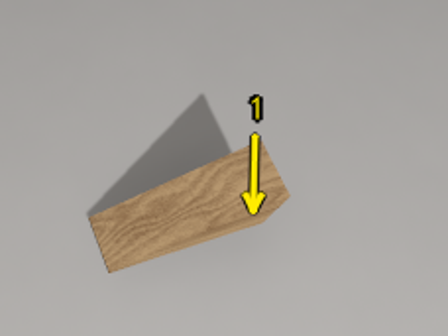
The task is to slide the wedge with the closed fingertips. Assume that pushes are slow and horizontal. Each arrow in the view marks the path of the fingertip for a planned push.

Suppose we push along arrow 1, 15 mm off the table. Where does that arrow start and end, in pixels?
From [255, 136] to [253, 210]

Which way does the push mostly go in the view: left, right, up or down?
down

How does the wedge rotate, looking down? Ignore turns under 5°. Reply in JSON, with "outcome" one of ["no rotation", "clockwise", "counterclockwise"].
{"outcome": "clockwise"}
